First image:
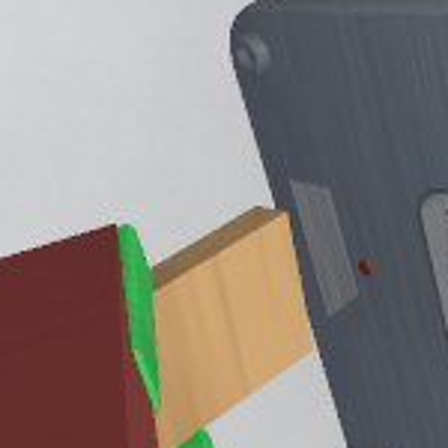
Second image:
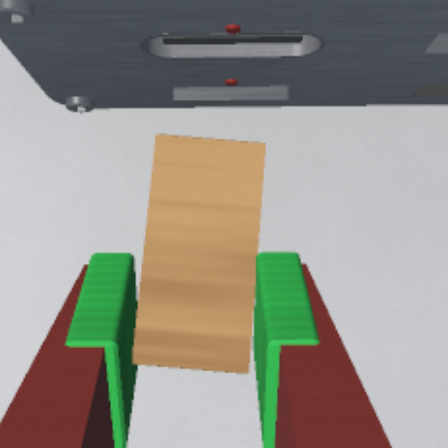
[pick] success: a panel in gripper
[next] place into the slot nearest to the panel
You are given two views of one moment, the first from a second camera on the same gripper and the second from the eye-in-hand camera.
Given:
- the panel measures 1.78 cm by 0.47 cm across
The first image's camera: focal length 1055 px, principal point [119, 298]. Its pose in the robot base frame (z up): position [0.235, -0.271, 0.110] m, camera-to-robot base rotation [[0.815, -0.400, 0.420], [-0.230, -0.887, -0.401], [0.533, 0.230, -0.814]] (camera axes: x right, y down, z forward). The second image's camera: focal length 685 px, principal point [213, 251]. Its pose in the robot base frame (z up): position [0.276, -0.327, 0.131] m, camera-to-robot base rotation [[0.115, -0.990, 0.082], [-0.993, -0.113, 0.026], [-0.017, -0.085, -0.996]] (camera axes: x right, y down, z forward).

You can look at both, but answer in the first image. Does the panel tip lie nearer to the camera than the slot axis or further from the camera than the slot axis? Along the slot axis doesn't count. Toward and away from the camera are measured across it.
nearer
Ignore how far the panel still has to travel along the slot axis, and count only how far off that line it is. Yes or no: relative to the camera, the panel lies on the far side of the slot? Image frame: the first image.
No
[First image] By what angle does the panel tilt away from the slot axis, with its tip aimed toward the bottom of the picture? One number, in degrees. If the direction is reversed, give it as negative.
1
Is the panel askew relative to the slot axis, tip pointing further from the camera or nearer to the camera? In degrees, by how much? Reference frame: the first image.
further, 7 degrees
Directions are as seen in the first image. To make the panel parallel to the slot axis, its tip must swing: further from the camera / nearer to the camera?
nearer
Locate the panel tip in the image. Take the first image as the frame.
[286, 278]
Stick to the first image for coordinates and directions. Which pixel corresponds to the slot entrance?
[329, 256]
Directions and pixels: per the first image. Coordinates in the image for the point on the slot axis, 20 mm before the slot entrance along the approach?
[206, 341]
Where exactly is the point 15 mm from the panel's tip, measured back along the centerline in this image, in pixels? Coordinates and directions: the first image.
[192, 339]
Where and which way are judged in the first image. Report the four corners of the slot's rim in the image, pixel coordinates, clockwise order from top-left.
[288, 179], [329, 188], [368, 330], [328, 316]
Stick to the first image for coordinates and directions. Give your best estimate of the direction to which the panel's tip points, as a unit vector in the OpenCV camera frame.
[0.75, -0.45, 0.48]
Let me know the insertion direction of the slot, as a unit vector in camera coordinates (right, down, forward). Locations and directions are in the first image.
[0.78, -0.51, 0.37]
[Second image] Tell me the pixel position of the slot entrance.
[231, 93]
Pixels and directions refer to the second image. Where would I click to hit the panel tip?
[210, 142]
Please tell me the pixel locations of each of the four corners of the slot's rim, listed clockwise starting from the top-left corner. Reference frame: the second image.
[170, 87], [292, 86], [288, 99], [173, 100]
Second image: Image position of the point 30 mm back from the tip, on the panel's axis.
[194, 325]
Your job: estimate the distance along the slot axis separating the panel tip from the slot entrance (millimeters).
9 mm
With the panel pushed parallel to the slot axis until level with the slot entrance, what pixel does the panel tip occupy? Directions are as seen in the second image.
[210, 86]
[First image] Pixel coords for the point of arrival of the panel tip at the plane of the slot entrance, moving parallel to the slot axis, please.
[344, 238]
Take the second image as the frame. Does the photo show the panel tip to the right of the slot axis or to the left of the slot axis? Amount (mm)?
left, 3 mm
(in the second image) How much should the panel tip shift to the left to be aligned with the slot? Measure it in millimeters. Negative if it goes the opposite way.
-3
